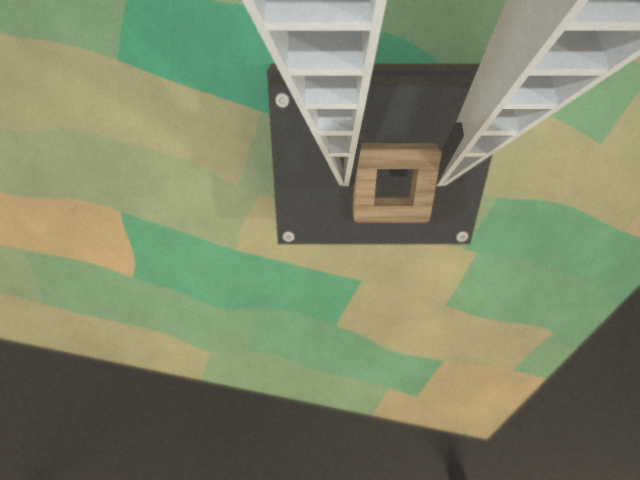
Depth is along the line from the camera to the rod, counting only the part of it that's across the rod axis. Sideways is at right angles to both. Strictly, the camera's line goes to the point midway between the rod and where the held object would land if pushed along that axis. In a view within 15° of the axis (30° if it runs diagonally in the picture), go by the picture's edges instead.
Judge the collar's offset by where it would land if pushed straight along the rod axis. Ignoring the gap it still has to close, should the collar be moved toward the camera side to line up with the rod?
No

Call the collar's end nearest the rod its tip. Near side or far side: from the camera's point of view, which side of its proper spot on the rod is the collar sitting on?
Near side

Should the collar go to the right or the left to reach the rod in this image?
The right
